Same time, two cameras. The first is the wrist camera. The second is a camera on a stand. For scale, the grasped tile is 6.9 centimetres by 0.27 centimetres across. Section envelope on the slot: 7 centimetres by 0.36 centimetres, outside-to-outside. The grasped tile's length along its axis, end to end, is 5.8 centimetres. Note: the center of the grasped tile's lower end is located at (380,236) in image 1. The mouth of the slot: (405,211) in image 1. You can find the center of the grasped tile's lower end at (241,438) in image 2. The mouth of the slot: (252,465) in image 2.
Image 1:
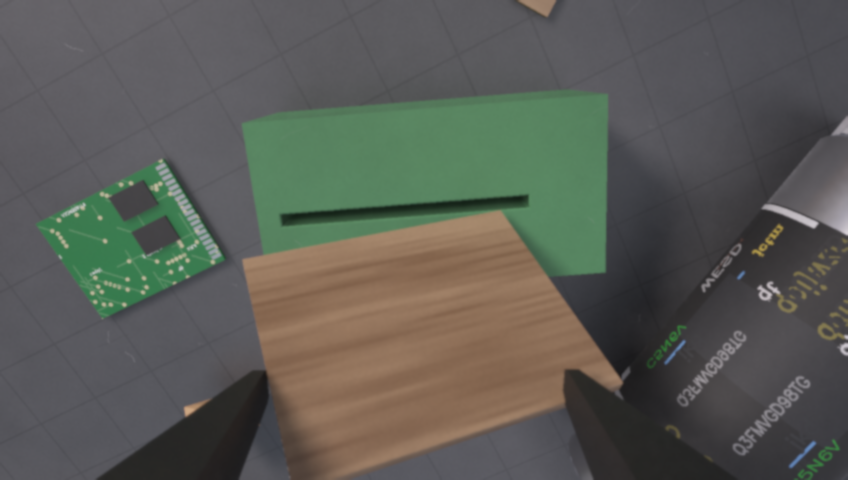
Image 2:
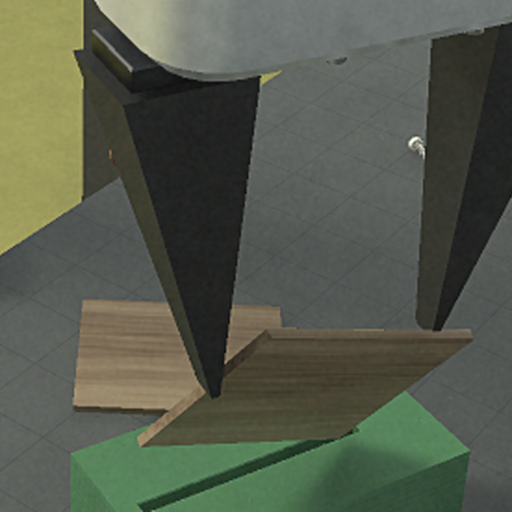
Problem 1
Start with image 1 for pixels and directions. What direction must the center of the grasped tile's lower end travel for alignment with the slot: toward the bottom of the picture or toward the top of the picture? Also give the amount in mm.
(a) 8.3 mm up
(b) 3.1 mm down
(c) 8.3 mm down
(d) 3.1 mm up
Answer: d
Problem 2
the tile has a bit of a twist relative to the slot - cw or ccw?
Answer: cw
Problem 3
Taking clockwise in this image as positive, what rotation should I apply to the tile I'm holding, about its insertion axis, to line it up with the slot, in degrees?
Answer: -5°
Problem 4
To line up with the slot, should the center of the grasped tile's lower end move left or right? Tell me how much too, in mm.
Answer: Right, 6.0 mm
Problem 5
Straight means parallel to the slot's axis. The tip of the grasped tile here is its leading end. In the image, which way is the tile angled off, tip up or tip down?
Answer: Tip up
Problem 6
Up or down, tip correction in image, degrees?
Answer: Down 27°
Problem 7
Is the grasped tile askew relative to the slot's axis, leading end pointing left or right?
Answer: Left
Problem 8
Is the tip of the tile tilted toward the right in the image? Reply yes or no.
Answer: no
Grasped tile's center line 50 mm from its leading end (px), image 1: (458,401)
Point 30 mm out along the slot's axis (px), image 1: (402,242)
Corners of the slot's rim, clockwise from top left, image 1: (280,214), (529,195), (529,207), (282,227)
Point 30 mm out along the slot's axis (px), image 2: (259,379)
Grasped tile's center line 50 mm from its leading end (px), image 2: (357,348)
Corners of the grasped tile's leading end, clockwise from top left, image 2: (137,437), (334,430), (337,439), (140,447)
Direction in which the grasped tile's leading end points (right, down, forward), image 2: [-0.51, 0.59, 0.63]
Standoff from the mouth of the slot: 14.3 mm
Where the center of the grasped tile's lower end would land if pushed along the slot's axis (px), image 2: (239,479)
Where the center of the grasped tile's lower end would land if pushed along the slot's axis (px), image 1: (384,222)
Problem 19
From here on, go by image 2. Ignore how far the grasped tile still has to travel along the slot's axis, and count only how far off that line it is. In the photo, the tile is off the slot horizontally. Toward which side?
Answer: The left side
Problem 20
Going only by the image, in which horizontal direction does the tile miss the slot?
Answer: Leftward
